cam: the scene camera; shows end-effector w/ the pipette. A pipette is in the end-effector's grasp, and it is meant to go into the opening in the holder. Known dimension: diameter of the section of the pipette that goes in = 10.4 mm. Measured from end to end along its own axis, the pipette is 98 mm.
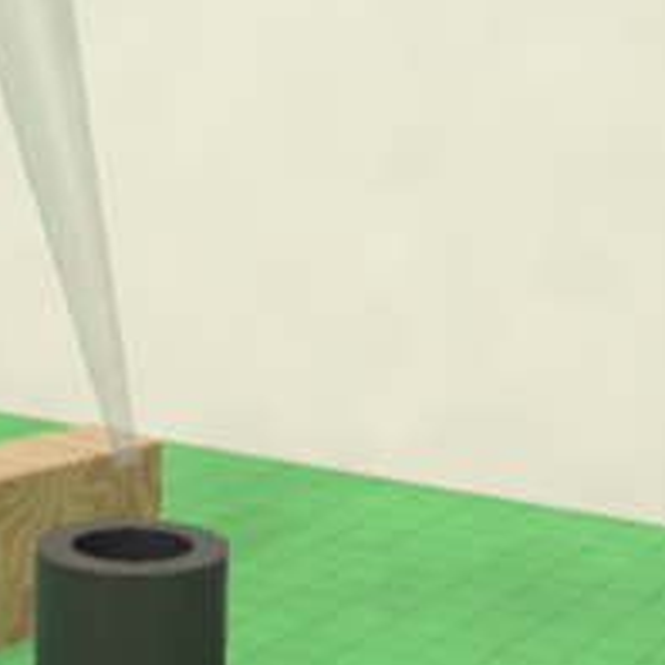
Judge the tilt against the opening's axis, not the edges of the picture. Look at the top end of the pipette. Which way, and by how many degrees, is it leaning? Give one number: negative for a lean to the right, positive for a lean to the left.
+13.6°
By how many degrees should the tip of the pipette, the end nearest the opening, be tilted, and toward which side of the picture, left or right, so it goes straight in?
13.6° to the left
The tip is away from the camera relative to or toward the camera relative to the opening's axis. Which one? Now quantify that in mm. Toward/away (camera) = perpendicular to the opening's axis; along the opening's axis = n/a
toward, 0.5 mm
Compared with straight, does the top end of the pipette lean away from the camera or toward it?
away
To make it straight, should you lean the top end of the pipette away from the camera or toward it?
toward
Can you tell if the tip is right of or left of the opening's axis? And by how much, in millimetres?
left, 0.5 mm
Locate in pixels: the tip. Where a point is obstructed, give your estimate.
[128, 464]
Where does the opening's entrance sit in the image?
[132, 544]
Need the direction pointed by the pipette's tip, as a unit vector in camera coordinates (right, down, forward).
[0.22, 0.97, 0.11]
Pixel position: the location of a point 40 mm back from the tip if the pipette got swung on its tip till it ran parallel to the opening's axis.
[135, 45]
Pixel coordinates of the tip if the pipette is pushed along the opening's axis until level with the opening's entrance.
[127, 546]
